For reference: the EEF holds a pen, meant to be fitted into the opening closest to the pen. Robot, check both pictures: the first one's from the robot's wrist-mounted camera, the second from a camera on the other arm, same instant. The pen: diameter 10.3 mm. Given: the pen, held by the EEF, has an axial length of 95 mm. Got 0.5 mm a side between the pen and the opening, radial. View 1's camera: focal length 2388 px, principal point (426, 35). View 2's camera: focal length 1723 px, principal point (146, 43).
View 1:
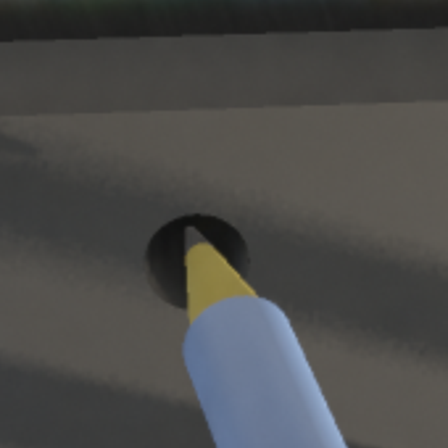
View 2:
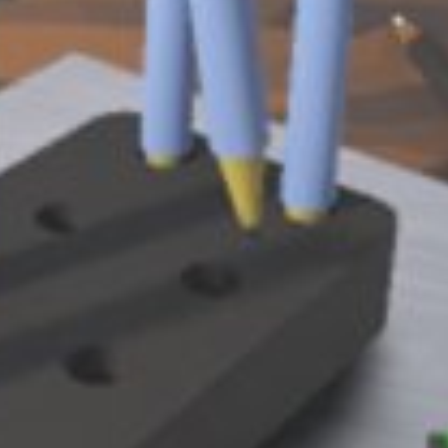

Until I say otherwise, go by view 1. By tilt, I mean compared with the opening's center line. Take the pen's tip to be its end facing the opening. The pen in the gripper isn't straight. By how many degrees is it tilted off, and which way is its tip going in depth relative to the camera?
6°, tip toward the camera

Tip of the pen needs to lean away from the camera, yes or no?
Yes

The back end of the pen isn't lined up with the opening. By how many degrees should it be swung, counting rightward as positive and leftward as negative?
-10°

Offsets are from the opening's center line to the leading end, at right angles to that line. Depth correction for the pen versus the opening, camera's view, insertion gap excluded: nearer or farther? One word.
farther
